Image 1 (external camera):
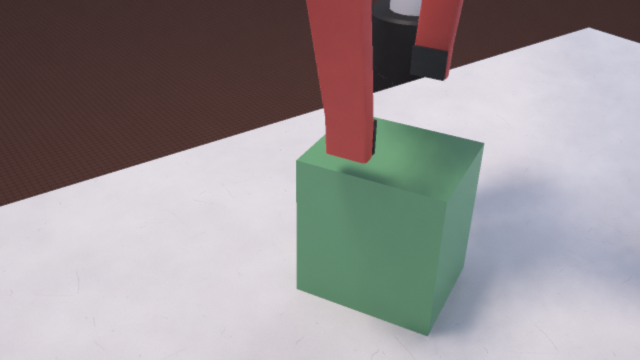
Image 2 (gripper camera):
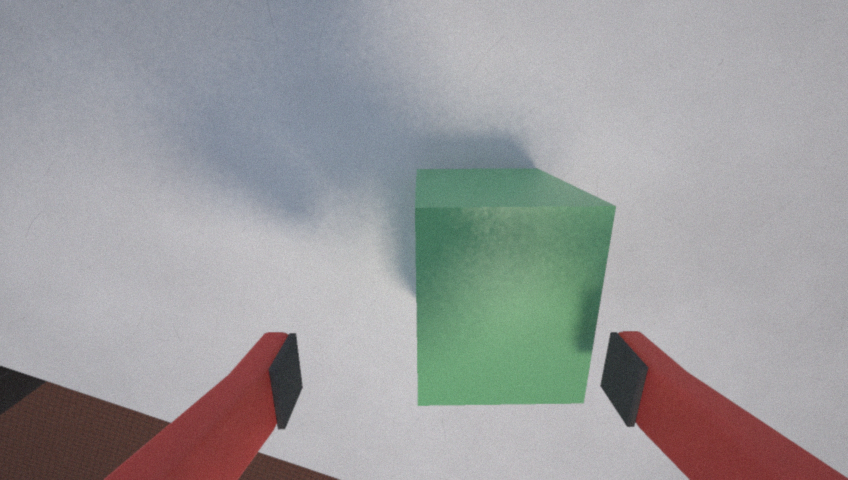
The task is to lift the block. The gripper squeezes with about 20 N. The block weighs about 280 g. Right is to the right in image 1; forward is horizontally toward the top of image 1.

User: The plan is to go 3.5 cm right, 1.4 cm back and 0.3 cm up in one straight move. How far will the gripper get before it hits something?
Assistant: All the way
